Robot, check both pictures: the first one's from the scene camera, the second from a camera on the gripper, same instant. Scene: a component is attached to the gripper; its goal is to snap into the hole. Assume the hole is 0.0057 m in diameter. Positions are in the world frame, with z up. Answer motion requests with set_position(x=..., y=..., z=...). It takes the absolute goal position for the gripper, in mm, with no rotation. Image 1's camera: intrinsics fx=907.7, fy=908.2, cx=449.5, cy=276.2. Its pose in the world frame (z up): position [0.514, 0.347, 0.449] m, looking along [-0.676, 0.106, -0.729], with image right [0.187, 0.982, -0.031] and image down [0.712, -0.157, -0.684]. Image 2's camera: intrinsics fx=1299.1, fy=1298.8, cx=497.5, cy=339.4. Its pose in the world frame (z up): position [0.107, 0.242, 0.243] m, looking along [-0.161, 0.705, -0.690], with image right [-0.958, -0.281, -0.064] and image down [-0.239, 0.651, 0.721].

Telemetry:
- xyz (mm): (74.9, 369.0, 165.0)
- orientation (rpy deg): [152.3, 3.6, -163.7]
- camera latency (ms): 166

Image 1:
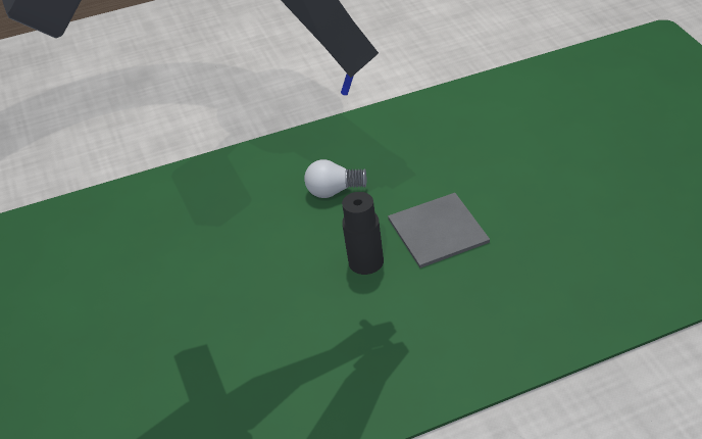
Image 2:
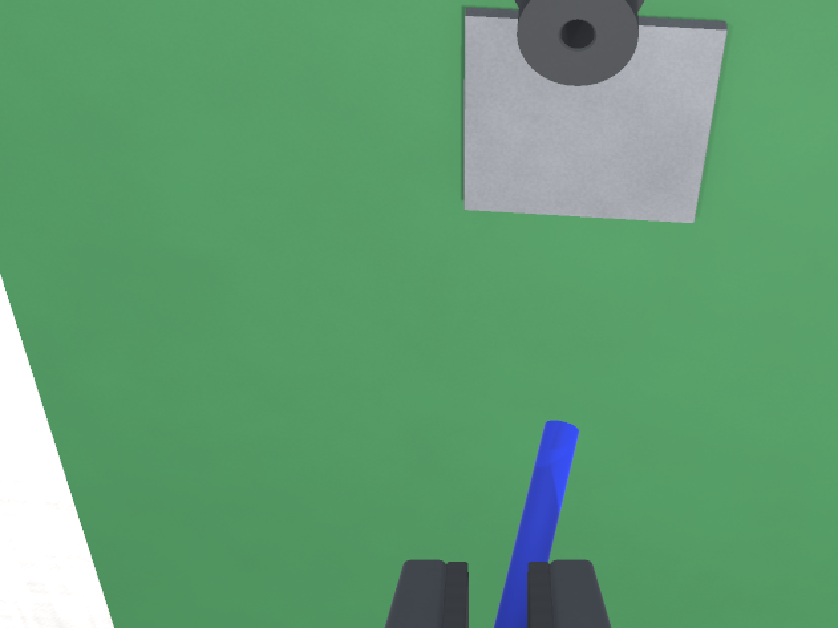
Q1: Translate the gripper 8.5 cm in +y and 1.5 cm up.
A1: set_position(x=74.9, y=454.0, z=180.0)
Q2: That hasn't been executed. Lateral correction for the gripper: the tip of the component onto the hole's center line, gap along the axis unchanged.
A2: set_position(x=75.2, y=367.8, z=165.0)
